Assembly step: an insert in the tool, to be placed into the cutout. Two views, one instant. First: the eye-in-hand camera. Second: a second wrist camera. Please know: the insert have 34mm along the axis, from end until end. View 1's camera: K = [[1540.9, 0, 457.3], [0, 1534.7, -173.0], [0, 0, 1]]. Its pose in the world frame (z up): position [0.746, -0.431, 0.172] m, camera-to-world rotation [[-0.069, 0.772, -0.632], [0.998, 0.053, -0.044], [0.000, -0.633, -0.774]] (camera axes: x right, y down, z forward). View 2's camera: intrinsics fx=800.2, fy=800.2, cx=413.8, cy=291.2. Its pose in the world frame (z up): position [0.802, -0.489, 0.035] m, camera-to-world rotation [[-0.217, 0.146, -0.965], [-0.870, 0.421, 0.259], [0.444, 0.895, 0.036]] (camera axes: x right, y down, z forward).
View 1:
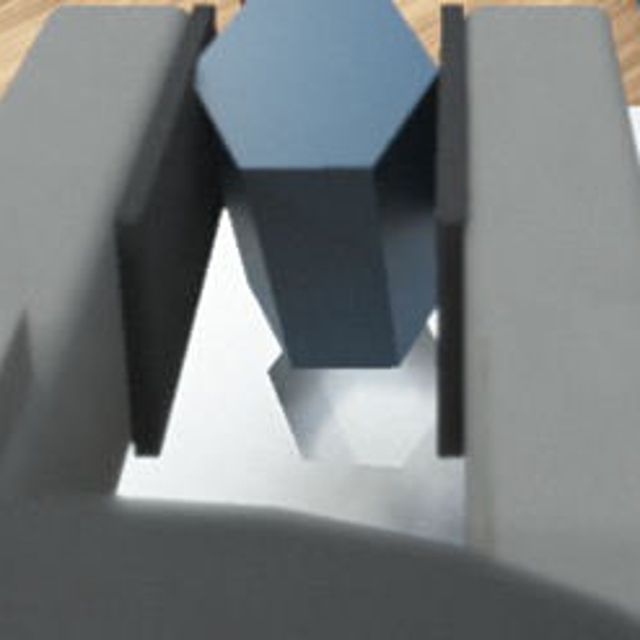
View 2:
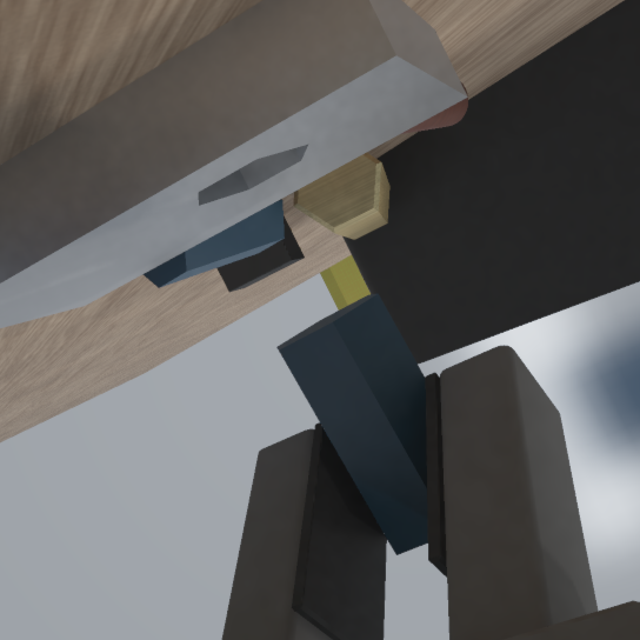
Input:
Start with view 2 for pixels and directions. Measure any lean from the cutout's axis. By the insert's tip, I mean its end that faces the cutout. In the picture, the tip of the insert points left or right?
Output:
left
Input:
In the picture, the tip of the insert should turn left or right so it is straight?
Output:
right
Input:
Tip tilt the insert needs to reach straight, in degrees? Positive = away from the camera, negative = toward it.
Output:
+2°
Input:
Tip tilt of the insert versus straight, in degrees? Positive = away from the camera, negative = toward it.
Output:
-2°
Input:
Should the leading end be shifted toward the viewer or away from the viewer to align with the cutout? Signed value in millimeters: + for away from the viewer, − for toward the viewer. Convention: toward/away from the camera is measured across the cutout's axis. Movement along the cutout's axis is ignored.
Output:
-0.2
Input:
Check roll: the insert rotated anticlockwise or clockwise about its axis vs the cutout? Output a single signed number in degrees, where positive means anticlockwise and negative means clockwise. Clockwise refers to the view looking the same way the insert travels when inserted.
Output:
4
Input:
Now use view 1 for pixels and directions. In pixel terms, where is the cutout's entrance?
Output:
x=362, y=377
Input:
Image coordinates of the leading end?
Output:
x=349, y=281
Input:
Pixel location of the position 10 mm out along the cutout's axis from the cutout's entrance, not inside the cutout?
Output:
x=357, y=341
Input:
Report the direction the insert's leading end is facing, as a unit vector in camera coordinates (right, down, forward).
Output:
[0.03, 0.68, 0.73]
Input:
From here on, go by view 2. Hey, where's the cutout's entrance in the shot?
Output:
x=252, y=175
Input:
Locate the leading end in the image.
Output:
x=326, y=320
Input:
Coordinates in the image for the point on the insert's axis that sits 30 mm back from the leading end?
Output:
x=423, y=492
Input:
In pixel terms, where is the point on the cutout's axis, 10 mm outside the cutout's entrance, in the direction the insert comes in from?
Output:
x=283, y=236
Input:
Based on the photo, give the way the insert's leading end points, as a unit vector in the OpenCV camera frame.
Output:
[-0.48, -0.87, -0.08]
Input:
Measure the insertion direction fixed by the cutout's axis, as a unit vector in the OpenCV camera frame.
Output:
[-0.44, -0.90, -0.04]
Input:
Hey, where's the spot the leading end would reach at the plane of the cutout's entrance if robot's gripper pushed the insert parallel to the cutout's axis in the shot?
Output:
x=253, y=175
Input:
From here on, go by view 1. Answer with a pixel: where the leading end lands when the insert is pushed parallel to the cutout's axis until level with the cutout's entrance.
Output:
x=362, y=375
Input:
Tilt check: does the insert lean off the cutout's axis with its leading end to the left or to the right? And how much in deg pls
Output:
Right, 1°
